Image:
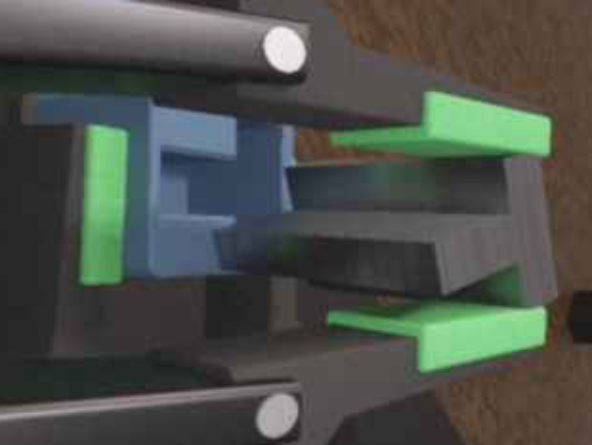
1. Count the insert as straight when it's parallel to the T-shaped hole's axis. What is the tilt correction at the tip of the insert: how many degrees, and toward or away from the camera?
16° toward the camera

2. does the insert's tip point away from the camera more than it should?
yes

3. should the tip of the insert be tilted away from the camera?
no

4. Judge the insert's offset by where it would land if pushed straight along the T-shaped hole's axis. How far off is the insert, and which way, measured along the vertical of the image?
9 mm toward the bottom

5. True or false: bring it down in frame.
False

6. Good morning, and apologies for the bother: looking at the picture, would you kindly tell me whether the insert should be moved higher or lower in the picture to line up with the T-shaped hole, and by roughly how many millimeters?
Higher, by 9 mm

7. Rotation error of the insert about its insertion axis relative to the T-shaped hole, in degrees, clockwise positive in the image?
-15

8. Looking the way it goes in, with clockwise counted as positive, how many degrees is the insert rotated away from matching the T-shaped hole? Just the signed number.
-15

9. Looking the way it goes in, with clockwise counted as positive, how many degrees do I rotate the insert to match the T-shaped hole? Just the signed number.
+15

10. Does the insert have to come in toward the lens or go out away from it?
in
